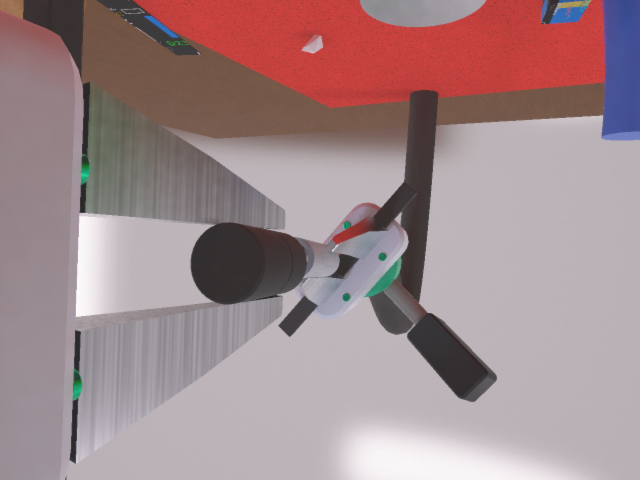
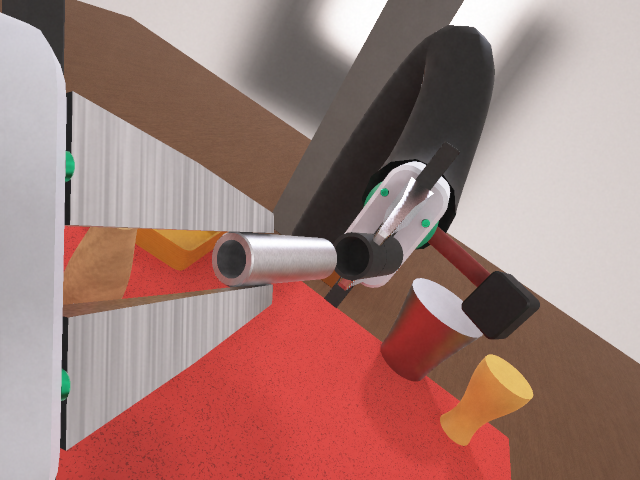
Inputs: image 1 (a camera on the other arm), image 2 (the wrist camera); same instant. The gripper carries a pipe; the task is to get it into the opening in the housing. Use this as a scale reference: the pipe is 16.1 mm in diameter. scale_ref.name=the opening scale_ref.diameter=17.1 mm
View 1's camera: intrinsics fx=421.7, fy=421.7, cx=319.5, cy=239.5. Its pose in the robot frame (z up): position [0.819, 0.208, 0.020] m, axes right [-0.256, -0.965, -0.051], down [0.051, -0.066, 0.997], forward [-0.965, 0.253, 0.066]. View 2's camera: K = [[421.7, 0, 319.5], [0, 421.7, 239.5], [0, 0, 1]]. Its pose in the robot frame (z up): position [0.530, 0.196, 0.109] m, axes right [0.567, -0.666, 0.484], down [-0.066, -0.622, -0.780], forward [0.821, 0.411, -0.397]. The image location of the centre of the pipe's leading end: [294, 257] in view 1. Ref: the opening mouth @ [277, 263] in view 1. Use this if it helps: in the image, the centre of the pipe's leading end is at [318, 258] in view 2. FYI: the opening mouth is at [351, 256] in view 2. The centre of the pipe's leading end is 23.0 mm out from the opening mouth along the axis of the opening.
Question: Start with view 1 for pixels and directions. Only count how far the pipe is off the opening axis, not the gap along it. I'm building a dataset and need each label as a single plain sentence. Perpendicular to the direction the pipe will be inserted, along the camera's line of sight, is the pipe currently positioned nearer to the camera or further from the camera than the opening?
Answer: It is positioned further from the camera.
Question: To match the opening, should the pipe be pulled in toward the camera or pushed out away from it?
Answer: Pulled in
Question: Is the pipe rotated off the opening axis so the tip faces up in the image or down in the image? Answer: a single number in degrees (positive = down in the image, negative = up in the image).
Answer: -1
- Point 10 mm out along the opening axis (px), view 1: [286, 262]
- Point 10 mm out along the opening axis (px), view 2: [340, 256]
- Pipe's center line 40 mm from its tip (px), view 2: [252, 259]
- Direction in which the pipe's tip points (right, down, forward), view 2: [0.51, 0.03, 0.86]
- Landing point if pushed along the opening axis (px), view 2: [346, 257]
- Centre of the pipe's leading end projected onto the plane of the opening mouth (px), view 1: [273, 256]
